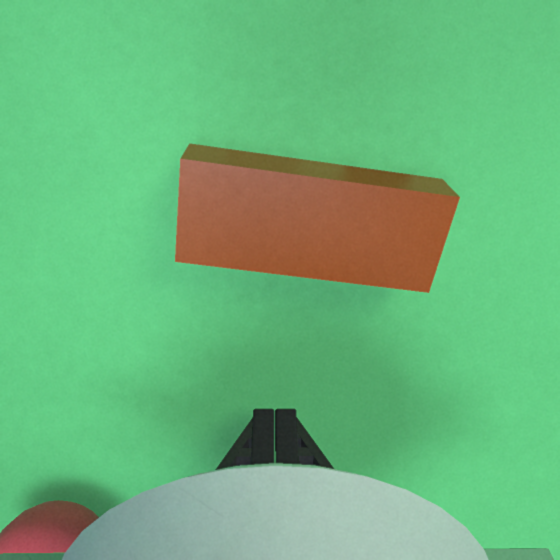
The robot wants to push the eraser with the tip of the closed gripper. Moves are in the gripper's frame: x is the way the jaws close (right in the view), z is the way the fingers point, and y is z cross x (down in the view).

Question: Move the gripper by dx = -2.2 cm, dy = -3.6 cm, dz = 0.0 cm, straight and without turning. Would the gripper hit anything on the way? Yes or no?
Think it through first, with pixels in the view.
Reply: Path of the gripper's tip: [274, 419] to [184, 309]
Height above the table: 0.7 cm to 0.7 cm
Nothing is in the way.
Answer: No

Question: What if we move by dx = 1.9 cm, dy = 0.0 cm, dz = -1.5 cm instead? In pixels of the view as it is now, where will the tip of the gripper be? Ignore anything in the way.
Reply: [347, 459]

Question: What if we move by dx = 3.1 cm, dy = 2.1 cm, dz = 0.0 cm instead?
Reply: [377, 470]
